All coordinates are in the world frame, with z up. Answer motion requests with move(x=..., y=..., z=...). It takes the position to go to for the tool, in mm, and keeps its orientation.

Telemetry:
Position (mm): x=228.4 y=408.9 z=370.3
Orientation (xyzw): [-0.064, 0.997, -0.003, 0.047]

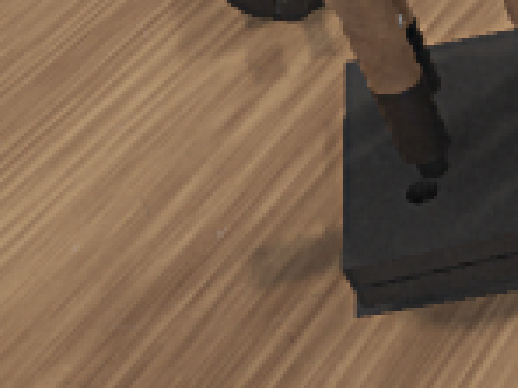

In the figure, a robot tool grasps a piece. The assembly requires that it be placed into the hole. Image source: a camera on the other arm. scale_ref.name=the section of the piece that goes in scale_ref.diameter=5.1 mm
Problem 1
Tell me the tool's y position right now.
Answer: 408.9
